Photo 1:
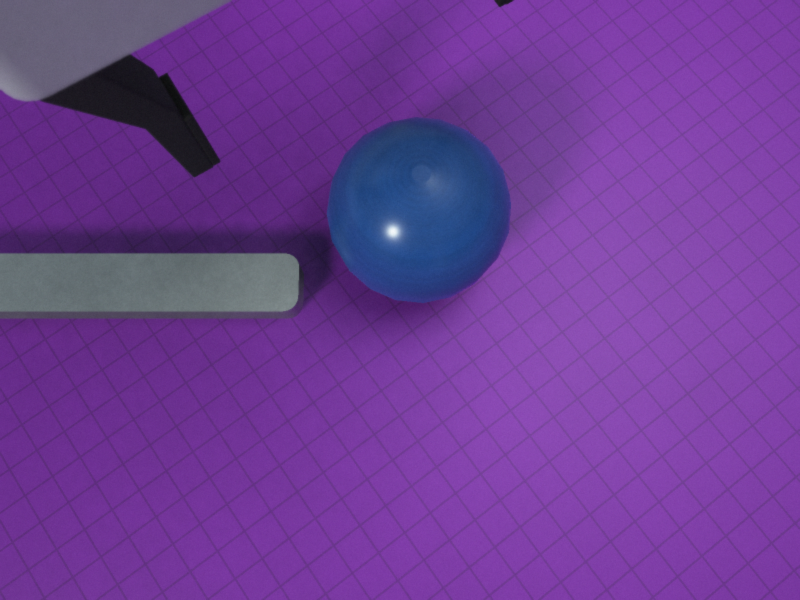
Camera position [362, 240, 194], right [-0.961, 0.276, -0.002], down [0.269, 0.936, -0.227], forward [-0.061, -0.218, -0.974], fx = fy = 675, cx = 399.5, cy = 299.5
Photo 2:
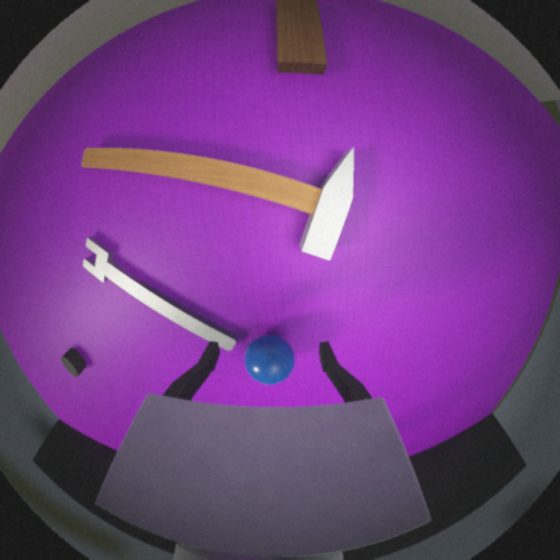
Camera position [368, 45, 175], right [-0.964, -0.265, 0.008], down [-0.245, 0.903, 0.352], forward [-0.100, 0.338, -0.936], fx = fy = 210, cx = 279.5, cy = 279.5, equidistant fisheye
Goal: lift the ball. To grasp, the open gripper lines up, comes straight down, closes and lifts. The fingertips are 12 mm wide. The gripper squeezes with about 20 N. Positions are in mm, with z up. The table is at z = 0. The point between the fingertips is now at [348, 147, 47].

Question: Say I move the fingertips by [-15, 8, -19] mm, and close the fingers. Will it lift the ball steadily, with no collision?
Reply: No

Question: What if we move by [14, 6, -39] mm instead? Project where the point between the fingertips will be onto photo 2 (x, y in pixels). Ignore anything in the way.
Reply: [254, 324]

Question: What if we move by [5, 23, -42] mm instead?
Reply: [259, 337]

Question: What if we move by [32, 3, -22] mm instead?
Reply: [232, 326]

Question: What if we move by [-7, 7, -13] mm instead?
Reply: [275, 346]
